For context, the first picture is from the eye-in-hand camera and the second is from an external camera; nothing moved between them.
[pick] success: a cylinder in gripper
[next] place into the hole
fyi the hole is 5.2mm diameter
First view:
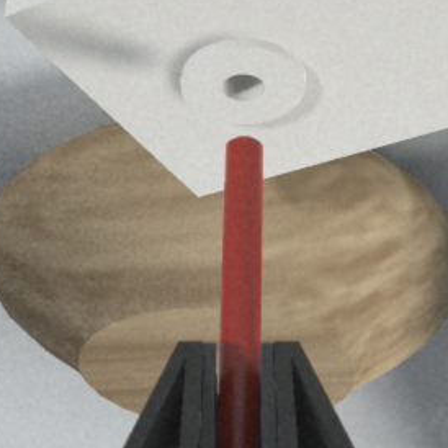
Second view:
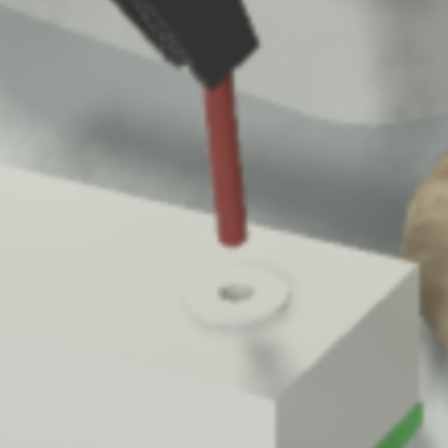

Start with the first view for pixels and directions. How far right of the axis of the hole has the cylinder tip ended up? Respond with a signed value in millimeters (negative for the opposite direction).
0.2

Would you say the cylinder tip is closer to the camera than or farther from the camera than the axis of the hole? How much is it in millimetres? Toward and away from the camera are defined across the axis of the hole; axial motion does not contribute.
0.0 mm

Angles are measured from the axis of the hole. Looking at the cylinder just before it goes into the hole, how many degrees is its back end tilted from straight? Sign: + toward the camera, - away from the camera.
+4°

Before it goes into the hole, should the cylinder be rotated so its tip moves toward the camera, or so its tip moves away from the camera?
It should be rotated so its tip moves toward the camera.
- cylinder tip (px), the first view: (244, 143)
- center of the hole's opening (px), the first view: (243, 87)
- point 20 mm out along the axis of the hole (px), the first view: (242, 234)
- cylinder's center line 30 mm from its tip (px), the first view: (239, 377)
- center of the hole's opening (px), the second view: (236, 292)
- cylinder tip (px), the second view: (233, 242)
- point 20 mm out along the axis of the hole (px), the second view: (230, 166)
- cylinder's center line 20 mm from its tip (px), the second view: (221, 117)
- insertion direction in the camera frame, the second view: [0.00, 0.84, 0.55]
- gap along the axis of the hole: 7.9 mm
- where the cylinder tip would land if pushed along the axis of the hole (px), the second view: (235, 292)
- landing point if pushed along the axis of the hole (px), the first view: (244, 87)
